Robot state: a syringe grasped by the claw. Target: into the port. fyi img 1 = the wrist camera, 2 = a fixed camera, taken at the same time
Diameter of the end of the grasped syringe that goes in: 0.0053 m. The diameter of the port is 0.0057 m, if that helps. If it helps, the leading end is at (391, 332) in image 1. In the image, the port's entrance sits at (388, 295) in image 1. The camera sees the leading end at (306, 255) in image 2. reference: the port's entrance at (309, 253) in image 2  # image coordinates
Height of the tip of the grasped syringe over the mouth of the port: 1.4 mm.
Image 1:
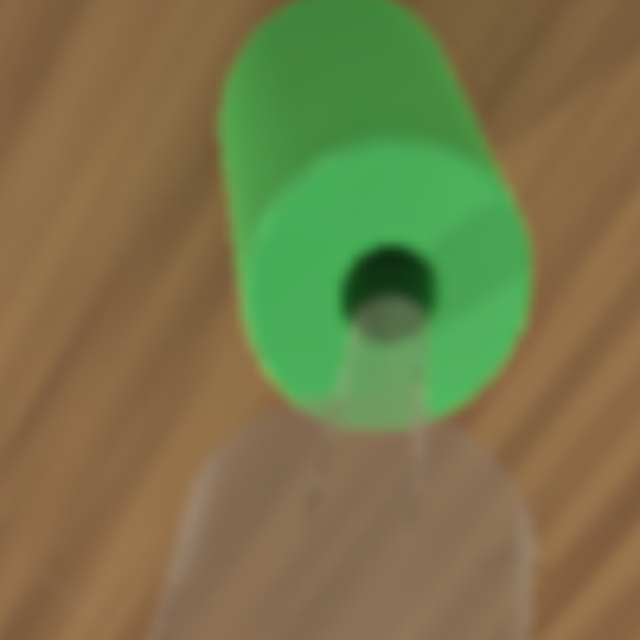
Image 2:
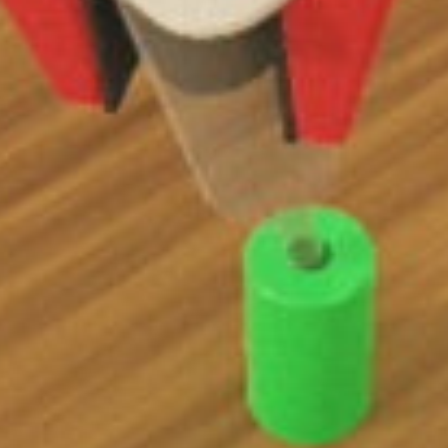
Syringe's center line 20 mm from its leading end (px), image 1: (355, 557)
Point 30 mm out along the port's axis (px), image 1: (469, 574)
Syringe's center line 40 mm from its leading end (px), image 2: (226, 59)
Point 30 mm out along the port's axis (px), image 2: (309, 91)
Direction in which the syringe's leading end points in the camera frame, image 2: [0.18, 0.63, 0.76]
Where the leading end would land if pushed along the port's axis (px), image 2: (306, 263)
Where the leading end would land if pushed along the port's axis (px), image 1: (388, 322)
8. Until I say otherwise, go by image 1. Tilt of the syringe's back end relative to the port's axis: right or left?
Left
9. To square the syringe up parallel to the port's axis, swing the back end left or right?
Right
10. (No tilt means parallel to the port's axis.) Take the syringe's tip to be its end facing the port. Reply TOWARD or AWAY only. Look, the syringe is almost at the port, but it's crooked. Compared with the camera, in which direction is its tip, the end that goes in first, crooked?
TOWARD
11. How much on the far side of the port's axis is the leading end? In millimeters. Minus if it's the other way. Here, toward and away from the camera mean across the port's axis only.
+1.5
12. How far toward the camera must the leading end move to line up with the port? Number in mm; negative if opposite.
+1.5
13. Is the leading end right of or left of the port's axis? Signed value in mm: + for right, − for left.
-0.5
